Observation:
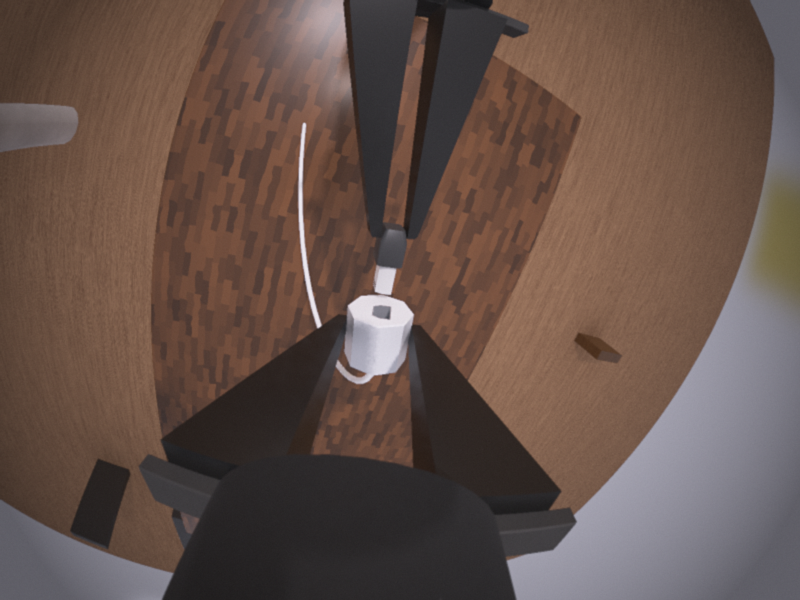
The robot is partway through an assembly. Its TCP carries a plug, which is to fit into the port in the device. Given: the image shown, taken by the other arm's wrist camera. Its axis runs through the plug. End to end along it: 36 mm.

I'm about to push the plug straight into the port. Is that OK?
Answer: No. Tilt the plug's rear end 3° left, pivoting on its tip. Turn it 11° clockwise, as seen from its rear end. Shift the plug 2 mm right and 15 mm toward the camera. Then guide it straight in.

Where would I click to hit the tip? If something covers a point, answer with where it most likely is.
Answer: (381, 288)

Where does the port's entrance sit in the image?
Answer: (381, 311)

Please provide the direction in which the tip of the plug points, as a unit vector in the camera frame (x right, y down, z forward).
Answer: [-0.20, 0.87, 0.45]

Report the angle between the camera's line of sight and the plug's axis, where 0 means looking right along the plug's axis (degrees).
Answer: 64

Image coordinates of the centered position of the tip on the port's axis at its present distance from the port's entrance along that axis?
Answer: (383, 301)

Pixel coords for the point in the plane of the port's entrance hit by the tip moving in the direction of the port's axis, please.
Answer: (380, 298)

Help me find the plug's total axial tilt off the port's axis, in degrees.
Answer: 3
